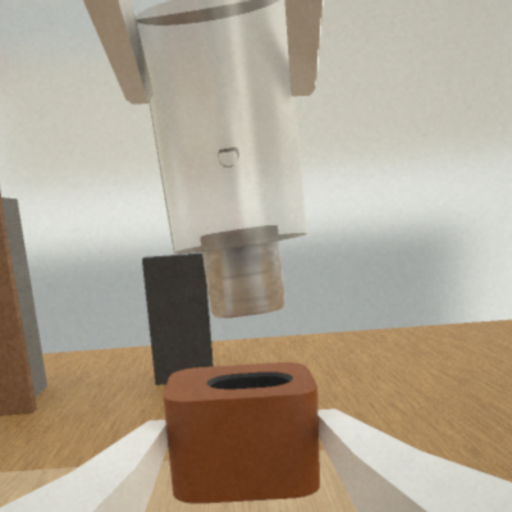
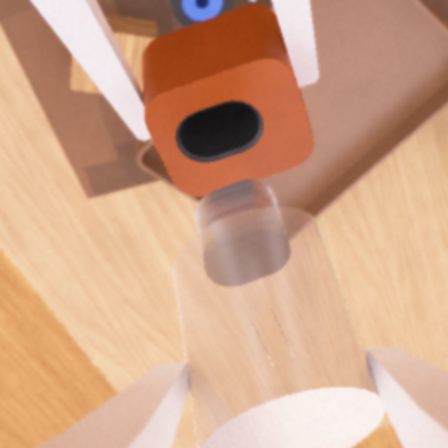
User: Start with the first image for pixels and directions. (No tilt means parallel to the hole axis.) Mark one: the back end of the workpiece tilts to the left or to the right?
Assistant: left

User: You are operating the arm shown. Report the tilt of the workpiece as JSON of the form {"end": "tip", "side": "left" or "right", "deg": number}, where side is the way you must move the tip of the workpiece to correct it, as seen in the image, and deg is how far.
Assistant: {"end": "tip", "side": "left", "deg": 4}

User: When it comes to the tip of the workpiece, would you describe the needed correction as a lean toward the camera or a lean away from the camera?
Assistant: Toward

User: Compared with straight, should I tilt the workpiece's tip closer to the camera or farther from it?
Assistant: Closer to the camera.

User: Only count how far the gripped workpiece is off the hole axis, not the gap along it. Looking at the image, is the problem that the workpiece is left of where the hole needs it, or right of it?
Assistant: It's right of it.

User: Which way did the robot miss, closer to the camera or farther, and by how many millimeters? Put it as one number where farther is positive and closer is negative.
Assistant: +10.0 mm
